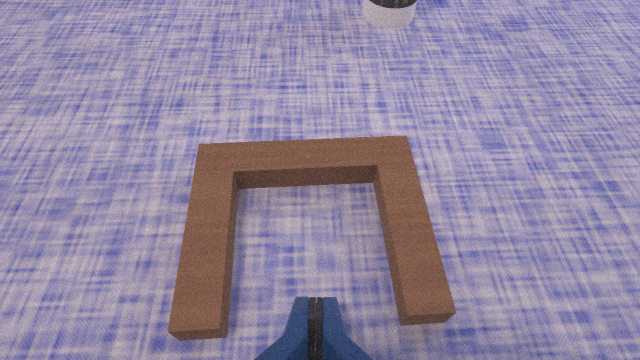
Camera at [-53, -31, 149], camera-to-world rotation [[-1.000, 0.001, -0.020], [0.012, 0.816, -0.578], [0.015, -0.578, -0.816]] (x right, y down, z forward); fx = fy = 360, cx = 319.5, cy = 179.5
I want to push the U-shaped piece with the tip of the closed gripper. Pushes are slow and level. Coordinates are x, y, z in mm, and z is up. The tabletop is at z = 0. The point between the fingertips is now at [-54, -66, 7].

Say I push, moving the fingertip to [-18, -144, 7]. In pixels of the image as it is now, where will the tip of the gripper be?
[244, 159]

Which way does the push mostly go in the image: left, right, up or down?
up

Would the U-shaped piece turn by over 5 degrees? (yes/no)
yes

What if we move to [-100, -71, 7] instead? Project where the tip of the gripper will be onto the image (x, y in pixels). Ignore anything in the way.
[434, 306]

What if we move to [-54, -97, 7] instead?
[315, 245]
